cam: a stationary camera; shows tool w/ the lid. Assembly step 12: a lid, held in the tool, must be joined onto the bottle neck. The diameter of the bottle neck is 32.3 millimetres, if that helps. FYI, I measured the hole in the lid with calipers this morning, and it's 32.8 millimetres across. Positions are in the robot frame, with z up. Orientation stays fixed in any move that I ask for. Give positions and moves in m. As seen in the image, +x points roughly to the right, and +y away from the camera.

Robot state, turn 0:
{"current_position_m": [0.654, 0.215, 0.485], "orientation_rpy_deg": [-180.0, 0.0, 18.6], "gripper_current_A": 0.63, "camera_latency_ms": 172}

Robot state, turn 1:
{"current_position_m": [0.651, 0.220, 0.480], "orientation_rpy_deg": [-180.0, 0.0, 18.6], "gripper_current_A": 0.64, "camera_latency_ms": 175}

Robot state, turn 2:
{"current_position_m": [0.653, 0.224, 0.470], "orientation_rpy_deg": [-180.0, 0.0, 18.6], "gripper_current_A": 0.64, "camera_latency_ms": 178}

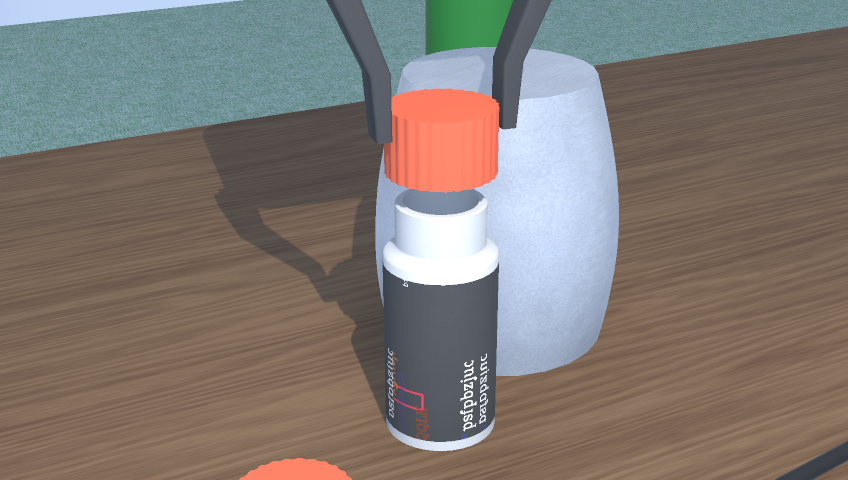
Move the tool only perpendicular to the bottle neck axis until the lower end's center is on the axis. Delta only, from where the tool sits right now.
[0.000, 0.000, 0.000]

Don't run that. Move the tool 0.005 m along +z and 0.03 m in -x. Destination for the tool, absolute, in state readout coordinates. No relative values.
[0.623, 0.224, 0.475]
